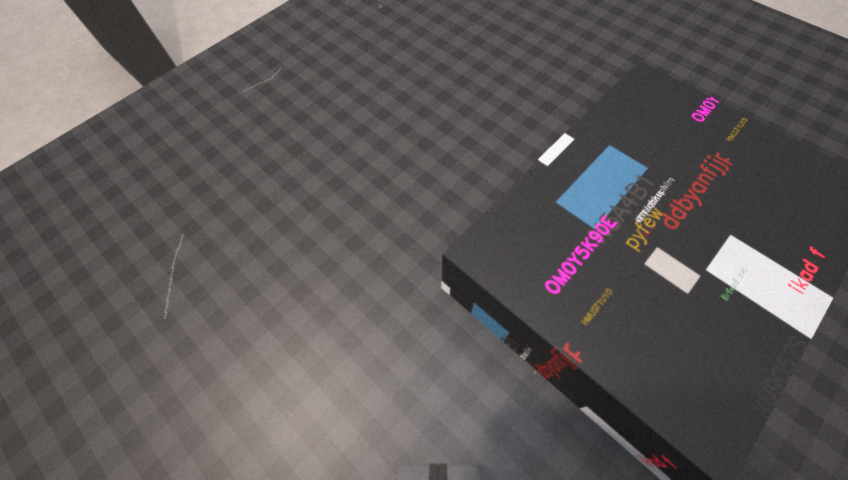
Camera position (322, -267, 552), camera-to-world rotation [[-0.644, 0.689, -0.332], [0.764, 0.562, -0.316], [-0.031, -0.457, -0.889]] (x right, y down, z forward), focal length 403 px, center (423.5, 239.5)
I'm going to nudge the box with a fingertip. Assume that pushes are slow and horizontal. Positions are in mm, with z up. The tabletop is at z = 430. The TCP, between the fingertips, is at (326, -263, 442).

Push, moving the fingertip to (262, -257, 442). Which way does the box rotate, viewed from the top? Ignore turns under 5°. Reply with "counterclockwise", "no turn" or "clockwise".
no turn
